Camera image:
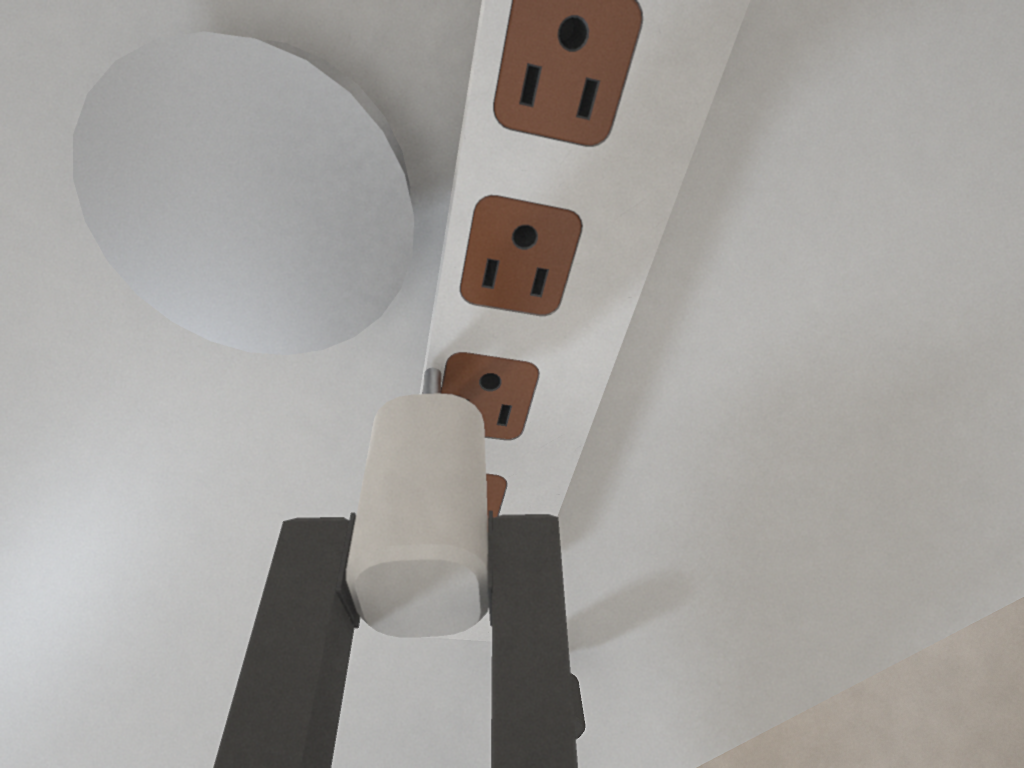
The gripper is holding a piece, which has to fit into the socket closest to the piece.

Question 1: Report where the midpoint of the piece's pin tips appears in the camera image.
(434, 389)
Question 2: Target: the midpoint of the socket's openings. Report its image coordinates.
(486, 398)
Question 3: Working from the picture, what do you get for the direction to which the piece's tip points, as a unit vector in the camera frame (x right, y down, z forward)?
[-0.06, -0.64, 0.77]
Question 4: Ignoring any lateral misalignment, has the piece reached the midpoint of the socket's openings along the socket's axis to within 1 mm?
Yes
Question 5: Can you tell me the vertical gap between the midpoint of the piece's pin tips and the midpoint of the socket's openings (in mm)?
0.8
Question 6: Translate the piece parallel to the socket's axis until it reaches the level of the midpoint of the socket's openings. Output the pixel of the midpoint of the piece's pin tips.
(435, 387)
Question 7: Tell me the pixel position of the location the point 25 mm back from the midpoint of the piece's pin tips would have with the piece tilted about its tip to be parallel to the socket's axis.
(430, 448)
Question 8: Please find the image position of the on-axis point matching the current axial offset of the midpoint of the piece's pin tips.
(486, 400)
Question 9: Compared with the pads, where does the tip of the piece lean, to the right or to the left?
Left
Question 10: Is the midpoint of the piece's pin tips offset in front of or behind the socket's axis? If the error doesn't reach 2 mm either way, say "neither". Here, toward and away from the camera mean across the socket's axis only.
In front
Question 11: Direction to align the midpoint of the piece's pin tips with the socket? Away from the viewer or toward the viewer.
Away
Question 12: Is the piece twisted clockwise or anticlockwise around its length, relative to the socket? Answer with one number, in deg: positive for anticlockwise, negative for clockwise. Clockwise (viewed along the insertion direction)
13
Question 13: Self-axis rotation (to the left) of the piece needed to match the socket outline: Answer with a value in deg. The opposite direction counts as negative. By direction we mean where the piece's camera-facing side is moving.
-13
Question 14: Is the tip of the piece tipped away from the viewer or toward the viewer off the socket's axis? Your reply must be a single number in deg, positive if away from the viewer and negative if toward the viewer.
-4
